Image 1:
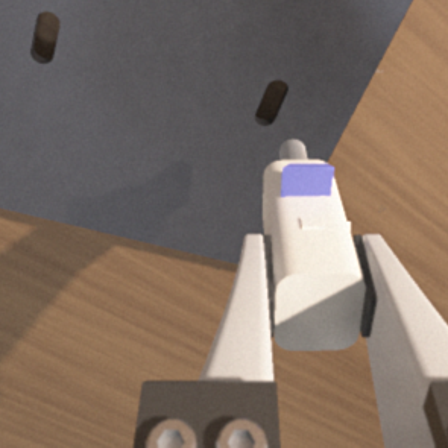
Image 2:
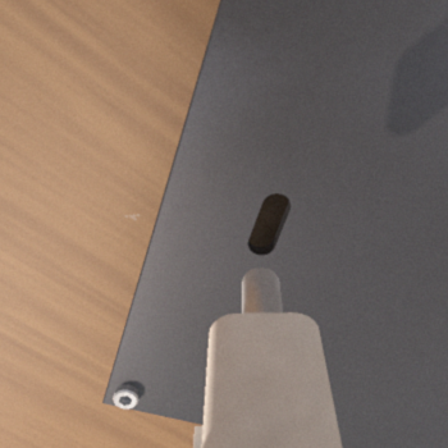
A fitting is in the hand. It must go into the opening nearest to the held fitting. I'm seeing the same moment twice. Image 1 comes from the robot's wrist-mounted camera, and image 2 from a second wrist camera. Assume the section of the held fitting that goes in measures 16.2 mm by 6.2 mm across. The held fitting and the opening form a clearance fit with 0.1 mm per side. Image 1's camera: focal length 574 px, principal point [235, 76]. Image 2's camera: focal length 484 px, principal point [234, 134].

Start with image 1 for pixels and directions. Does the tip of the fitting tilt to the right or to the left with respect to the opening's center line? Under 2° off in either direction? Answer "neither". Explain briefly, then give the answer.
Tip at [291, 165]
30 mm back along its center line: [306, 250]
If it were straight, that would be at [304, 256]
The difference has a component of 3.4 px to the right
At about 4.87 px/mm, that's 3.4 / 4.87 = 0.7 mm
Its rear end leans asin(0.7 / 30) = 1° that way, so its tip points to the left
Answer: neither
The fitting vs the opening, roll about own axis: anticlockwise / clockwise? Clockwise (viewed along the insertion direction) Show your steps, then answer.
Across its tip, its midline runs from [279, 165] to [302, 164]
Matched to the opening, that would run from [280, 162] to [302, 168]
So it's rolled about 19° anticlockwise
Answer: anticlockwise
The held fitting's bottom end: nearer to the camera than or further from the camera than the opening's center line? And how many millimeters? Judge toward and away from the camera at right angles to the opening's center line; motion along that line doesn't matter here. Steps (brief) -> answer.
Image 1: tip at [291, 165], opening at [271, 103]
Image 2: tip at [260, 303], opening at [269, 225]
Let g be the gap along the axis, d the offset away from image 1's camera, and s the offset to the right in image 1
s ≈ 3.3 mm
In image 1 it looks 16.0 mm out along the axis: 0.54 g + 0.84 d - 0.02 s = 16.0
In image 2 it looks 12.8 mm out along the axis: 0.53 g - 0.85 d + 0.02 s = 12.8
Solving: g = 26.9 mm, d = 1.8 mm
Answer: further, 1.8 mm
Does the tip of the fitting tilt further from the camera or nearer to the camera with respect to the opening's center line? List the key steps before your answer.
Tip at [291, 165]
30 mm back along its center line: [306, 250]
If it were straight, that would be at [304, 256]
The difference has a component of 5.8 px nearer to the camera
At about 3.46 px/mm, that's 5.8 / 3.46 = 1.7 mm
Its rear end leans asin(1.7 / 30) = 3° that way, so its tip points further from the camera
Answer: further
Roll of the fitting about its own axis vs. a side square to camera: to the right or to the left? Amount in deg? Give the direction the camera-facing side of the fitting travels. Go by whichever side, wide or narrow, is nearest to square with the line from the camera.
right, 11°
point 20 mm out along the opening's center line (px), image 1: [275, 144]
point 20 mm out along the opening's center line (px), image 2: [277, 282]
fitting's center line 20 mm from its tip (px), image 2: [267, 413]
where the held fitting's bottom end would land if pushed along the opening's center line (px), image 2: [253, 220]
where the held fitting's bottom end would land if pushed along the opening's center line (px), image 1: [282, 107]
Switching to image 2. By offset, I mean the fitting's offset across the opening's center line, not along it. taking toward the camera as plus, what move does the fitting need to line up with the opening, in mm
-1.6 mm
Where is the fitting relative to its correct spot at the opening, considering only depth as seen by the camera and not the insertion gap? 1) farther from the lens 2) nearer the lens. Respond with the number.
2
